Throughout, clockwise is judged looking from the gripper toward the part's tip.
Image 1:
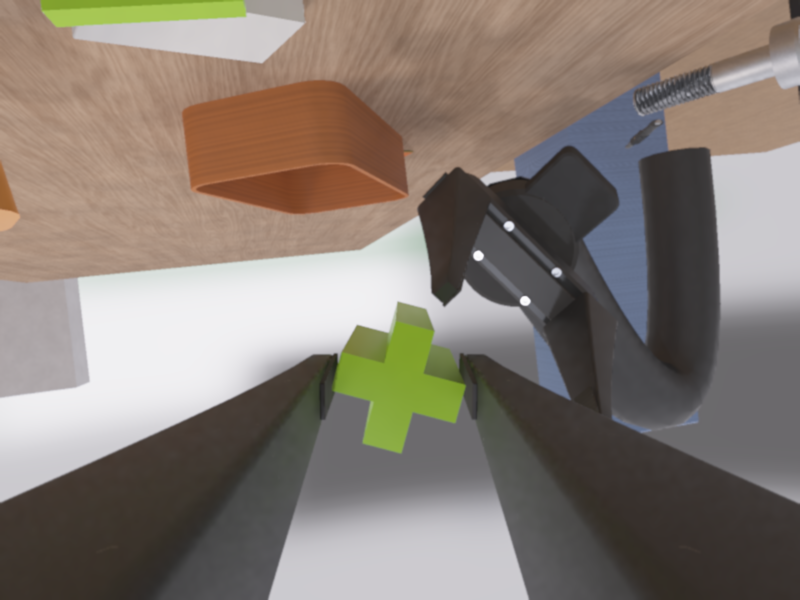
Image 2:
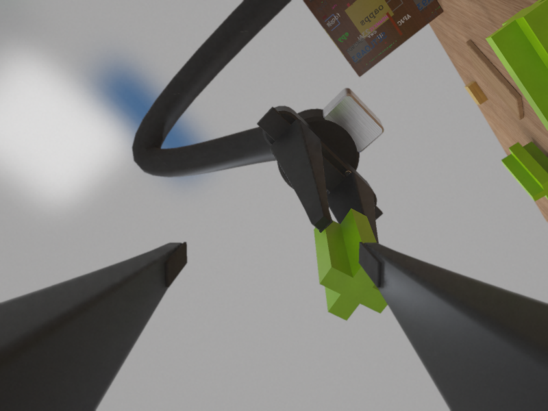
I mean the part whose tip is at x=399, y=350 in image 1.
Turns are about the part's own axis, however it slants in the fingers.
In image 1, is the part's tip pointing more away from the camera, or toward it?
away

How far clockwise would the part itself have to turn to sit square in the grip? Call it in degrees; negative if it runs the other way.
-15
